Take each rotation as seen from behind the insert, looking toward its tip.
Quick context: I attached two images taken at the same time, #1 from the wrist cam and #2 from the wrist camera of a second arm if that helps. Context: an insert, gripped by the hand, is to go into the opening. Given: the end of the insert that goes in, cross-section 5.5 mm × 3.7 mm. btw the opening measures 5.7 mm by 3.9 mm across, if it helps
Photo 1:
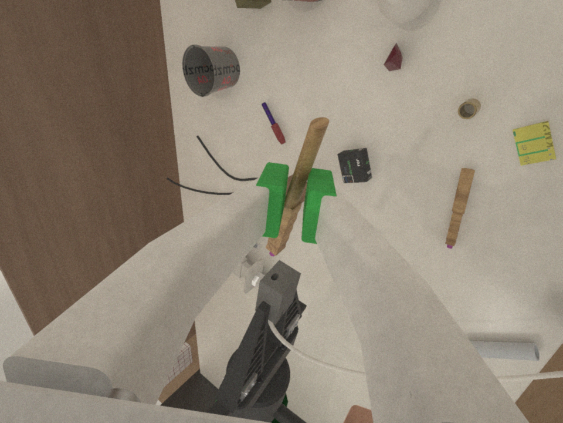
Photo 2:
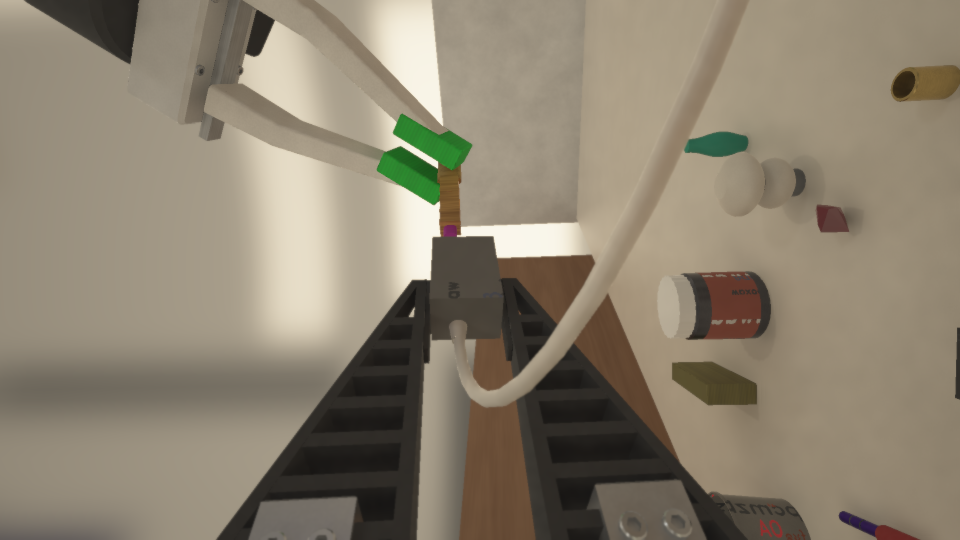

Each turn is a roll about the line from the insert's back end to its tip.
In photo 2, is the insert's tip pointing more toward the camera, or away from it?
Toward
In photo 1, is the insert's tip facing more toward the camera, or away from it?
Away
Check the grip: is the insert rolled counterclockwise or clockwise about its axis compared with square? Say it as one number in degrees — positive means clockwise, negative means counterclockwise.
31
